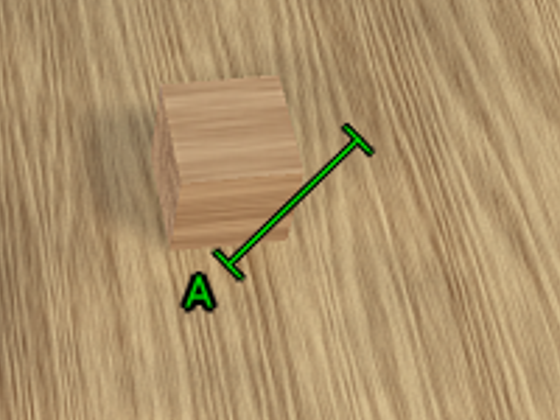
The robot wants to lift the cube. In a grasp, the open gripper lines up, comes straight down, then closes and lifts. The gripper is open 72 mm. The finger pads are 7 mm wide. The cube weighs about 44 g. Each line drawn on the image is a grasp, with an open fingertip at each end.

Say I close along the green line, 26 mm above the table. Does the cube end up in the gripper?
No
